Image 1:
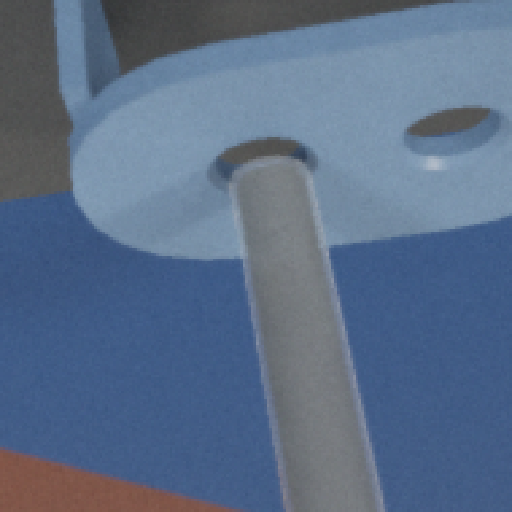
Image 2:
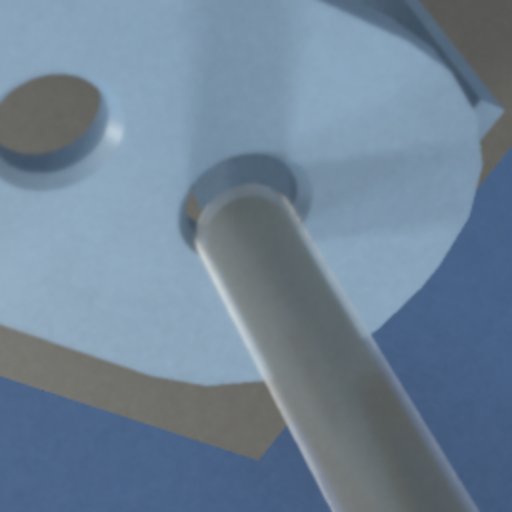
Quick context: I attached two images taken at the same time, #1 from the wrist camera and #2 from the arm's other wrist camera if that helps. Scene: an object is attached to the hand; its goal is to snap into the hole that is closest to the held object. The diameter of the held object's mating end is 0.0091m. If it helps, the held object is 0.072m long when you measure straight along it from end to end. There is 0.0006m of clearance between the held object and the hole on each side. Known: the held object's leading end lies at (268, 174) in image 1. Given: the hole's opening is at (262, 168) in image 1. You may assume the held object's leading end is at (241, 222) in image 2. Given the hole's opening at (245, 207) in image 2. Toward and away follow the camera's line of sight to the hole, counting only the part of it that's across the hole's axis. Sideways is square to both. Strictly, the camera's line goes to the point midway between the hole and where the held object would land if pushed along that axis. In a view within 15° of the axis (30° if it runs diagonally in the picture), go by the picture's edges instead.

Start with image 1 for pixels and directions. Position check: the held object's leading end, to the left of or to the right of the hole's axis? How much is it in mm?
right, 0.5 mm
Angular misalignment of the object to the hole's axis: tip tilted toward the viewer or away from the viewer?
toward
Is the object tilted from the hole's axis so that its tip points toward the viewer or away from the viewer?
toward
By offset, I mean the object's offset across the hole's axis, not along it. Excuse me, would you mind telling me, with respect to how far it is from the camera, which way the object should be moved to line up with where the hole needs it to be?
Farther from the camera
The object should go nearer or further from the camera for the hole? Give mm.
Further, 0.8 mm.
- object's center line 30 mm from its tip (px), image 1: (320, 436)
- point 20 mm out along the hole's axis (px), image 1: (293, 329)
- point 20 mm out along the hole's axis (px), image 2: (329, 370)
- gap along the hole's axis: 1.4 mm
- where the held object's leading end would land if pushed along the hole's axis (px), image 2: (236, 212)
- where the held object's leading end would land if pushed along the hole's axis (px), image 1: (266, 164)
